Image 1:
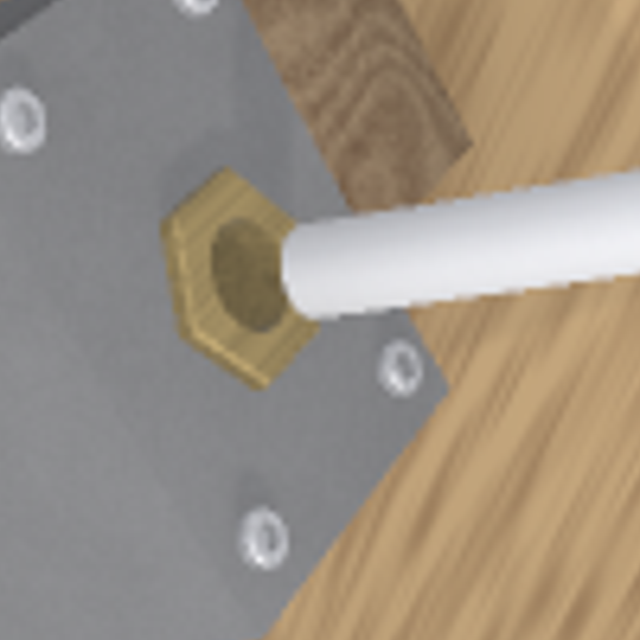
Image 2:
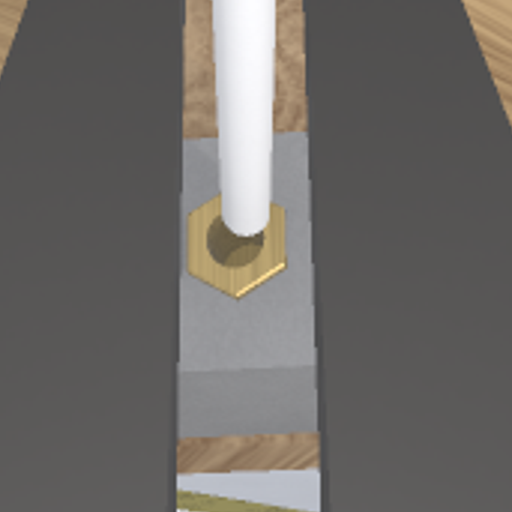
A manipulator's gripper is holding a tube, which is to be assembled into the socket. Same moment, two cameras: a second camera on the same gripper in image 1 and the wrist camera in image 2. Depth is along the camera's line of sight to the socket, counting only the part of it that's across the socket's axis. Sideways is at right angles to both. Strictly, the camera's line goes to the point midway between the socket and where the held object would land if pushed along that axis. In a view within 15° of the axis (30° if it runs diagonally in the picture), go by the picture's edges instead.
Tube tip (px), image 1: (309, 271)
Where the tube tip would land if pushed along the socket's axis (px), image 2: (249, 219)
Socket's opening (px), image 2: (235, 238)
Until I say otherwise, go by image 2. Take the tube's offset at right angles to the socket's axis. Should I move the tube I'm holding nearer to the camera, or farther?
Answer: I should move it nearer.
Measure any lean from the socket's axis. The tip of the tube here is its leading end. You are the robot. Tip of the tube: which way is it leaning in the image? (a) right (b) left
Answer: b
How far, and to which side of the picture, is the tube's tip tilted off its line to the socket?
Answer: 8° to the left
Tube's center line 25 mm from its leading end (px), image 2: (245, 147)
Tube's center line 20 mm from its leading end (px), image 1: (512, 240)
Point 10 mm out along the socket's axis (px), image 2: (224, 215)
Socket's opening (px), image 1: (250, 275)
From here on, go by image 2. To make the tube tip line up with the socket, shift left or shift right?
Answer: Left
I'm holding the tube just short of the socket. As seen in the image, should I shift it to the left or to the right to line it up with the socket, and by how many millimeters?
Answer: To the left, 3 mm
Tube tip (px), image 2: (245, 211)
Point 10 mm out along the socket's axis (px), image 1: (339, 243)
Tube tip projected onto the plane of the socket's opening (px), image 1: (280, 281)
